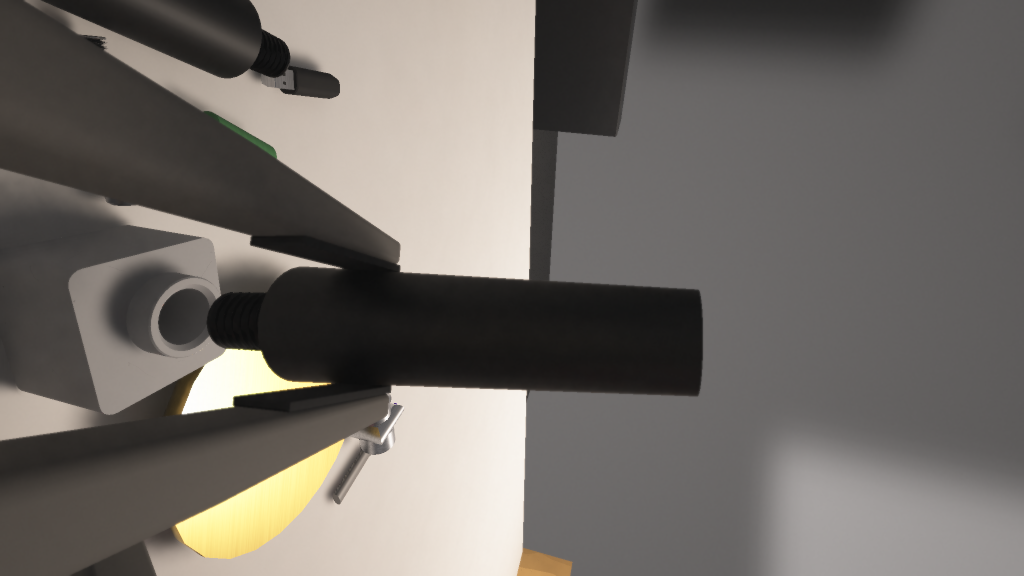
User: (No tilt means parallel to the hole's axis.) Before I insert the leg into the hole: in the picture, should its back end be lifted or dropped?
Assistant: Dropped

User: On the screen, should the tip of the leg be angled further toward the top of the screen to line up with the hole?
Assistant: Yes

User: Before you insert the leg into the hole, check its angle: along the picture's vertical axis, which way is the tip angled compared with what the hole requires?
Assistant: Down

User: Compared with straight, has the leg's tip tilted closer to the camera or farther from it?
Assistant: Farther from the camera.

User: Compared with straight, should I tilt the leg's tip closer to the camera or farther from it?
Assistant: Closer to the camera.

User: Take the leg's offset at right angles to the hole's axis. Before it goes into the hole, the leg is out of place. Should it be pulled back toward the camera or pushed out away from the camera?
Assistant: Pushed out

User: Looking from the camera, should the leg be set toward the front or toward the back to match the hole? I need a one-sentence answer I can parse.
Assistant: It should be set toward the back.

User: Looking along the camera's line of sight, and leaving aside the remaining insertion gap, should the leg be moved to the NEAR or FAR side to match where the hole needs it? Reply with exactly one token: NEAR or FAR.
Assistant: FAR

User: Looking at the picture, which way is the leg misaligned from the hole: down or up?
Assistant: Up

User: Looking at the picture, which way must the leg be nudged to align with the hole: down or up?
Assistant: Down

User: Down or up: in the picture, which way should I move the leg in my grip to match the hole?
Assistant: down
